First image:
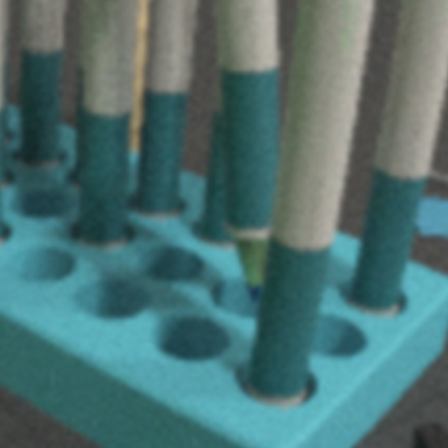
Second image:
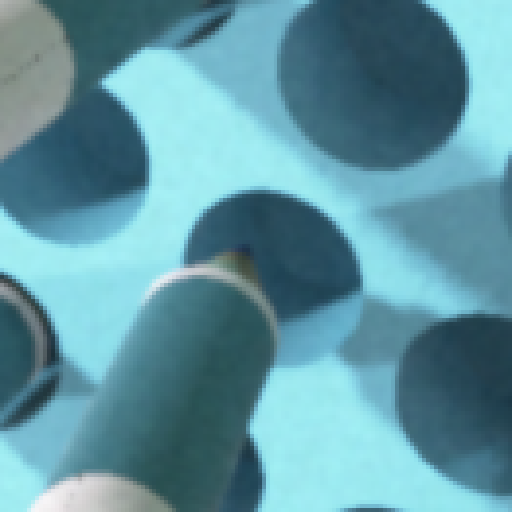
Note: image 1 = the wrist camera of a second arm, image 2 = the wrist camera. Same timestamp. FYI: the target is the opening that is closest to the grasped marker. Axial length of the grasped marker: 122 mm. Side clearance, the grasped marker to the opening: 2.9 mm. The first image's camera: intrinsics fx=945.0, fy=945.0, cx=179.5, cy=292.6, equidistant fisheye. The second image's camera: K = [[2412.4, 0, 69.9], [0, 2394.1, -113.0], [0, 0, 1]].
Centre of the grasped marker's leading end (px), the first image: (253, 299)
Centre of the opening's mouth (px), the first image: (247, 297)
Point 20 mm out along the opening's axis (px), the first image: (256, 227)
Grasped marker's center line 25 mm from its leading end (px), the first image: (252, 205)
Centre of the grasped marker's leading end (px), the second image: (245, 250)
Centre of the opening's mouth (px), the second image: (271, 279)
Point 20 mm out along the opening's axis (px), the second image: (204, 357)
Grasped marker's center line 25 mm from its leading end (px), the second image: (195, 359)
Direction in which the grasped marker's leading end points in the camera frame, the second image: [0.24, -0.24, 0.94]
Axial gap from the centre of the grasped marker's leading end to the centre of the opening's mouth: 2.0 mm
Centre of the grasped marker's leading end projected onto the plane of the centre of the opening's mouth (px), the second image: (251, 243)
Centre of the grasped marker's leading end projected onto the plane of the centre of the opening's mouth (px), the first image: (252, 306)
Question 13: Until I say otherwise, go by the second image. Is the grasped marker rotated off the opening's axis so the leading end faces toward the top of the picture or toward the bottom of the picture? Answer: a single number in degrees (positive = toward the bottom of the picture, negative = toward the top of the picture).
-1
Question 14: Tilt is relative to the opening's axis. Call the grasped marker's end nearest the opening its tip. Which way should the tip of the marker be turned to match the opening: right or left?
Right
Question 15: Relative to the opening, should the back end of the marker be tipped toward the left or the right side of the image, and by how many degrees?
Toward the left side, 8 degrees
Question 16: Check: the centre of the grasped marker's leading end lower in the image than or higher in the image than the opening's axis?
Higher
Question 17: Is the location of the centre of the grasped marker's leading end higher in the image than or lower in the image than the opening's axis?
Higher
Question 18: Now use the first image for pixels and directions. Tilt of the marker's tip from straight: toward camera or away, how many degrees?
Toward, 2°
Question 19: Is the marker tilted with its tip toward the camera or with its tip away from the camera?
It's tilted 2° with its tip toward the camera.
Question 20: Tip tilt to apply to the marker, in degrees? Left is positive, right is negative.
+8°
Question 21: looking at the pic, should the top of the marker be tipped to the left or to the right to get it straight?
right
